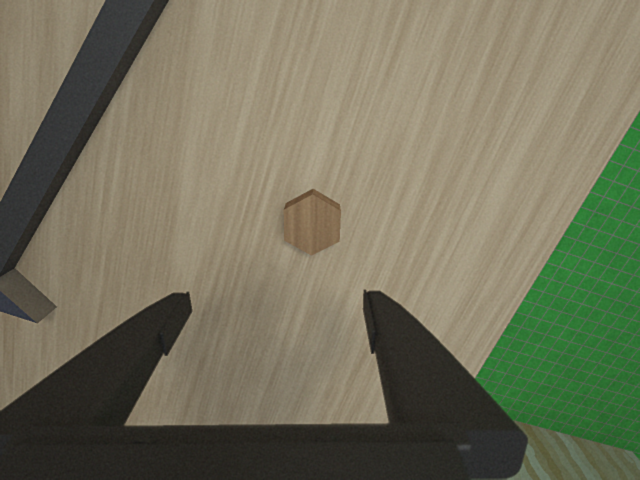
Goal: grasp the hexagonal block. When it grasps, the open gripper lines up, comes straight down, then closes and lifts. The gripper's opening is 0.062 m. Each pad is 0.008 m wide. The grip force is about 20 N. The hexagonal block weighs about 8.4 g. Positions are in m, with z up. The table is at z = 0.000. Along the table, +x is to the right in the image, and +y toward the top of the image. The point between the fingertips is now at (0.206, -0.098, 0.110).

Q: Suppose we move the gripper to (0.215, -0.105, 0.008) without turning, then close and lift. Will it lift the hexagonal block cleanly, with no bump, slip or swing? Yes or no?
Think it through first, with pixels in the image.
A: Open fingertips: (259, 223) and (360, 222)
Their height above the table: 0.008 m
Way in: clear.
The fingers overlap it by 0.006 m from their tips.
Width at the pads: 0.033 m
Once gripped, the pads press on it head-on.
Weight: about 8.4 g
Center of mass: (312, 222), 0.000 m horizontally from the middle of where it's gripped
The pads can hold that.
Answer: Yes

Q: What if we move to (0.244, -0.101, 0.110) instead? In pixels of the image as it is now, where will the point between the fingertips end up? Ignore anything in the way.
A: (382, 306)

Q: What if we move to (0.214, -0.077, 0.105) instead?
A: (300, 240)
